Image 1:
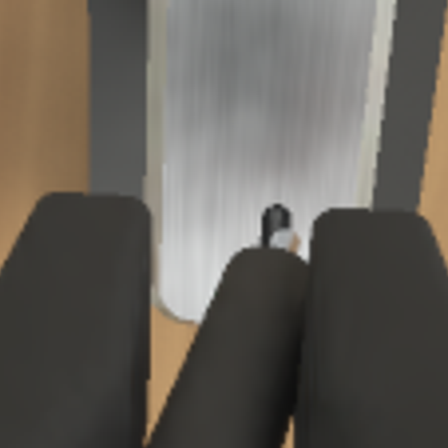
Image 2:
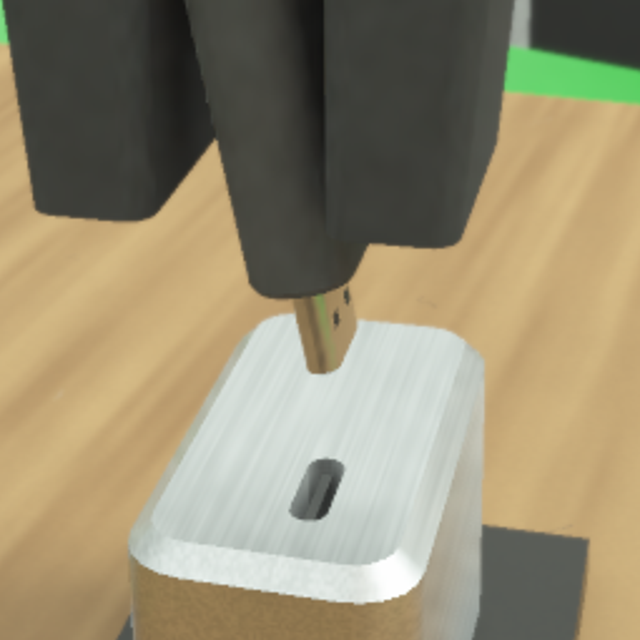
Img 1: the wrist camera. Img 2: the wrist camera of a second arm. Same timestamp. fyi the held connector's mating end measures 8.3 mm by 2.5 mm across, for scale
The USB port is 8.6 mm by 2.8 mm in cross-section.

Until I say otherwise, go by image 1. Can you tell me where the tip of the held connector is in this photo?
(284, 270)
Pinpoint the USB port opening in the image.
(274, 245)
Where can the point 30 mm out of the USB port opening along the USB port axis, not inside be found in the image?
(275, 445)
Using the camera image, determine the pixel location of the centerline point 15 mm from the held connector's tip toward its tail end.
(249, 367)
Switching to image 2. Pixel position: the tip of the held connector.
(333, 350)
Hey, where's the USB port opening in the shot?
(317, 488)
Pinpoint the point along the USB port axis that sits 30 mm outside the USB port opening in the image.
(312, 98)
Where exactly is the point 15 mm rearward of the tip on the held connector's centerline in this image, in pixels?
(291, 157)
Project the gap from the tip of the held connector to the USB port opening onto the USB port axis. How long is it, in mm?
9.7 mm
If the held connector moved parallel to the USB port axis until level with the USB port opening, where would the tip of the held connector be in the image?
(334, 468)
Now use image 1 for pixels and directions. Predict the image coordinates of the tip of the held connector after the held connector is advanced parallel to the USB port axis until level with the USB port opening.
(283, 217)
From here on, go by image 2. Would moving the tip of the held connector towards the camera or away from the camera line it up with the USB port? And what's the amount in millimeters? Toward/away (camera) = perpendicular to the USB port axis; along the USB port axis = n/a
2.8 mm towards
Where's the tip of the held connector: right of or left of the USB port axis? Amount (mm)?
1.3 mm right
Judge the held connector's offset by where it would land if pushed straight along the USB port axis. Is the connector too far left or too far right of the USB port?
right
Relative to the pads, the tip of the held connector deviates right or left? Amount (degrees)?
10.9° right
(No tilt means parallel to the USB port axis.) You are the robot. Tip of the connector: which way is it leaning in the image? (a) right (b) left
a
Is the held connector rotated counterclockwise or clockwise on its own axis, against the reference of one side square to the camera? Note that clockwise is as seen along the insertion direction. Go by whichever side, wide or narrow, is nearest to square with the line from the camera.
clockwise
